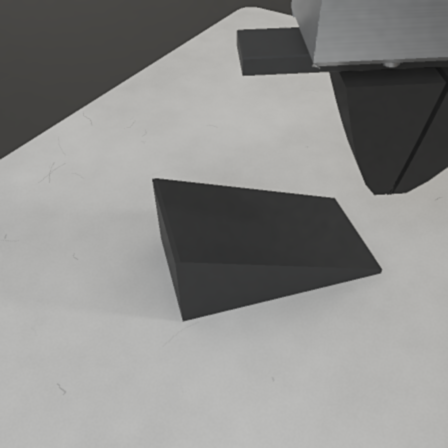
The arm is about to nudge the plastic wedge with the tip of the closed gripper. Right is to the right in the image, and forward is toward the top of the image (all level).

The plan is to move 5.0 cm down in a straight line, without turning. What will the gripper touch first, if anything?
The plastic wedge
